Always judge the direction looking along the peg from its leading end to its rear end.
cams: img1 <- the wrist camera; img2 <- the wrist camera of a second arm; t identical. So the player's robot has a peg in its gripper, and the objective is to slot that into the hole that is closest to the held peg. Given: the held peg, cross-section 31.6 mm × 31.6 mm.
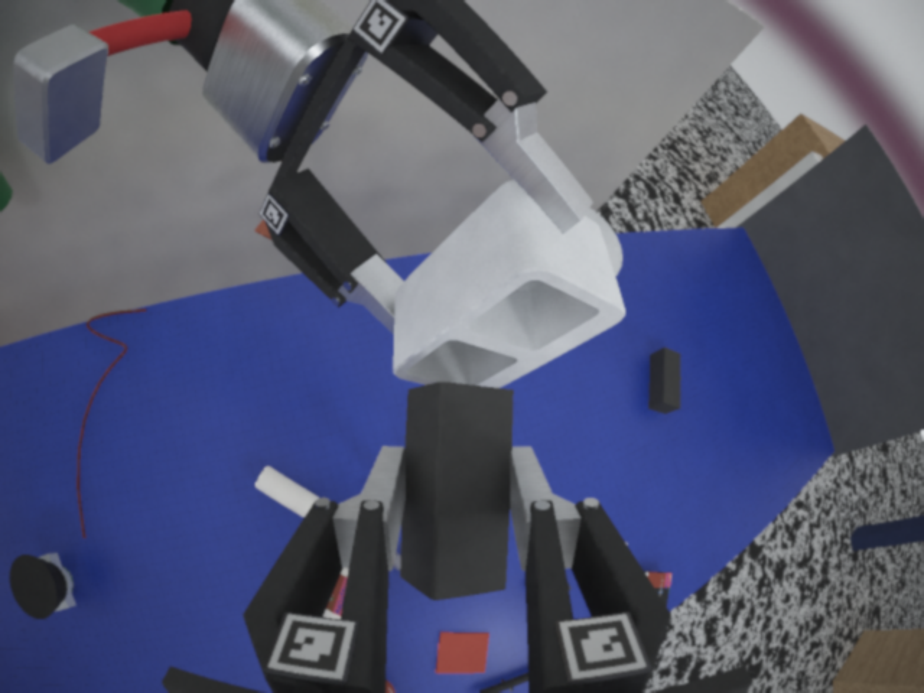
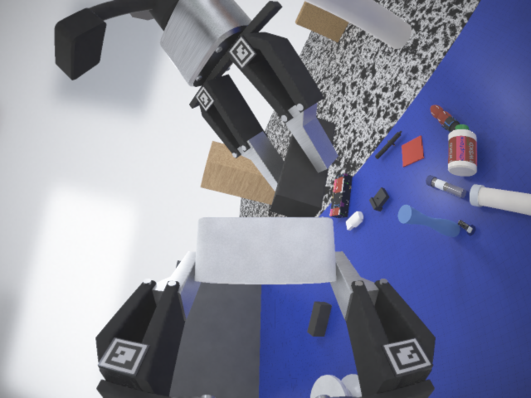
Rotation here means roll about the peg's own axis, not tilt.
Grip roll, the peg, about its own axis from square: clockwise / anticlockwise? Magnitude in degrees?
29.1 deg anticlockwise
